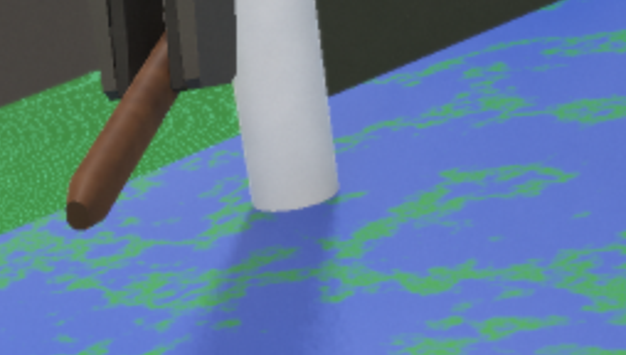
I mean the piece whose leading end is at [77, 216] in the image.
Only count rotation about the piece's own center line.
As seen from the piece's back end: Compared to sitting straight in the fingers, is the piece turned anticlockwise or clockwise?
anticlockwise

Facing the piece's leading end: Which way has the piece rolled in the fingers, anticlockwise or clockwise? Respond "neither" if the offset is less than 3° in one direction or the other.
clockwise

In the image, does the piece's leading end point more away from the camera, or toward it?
toward

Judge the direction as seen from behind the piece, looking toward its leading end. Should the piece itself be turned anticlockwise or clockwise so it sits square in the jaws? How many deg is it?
16° clockwise
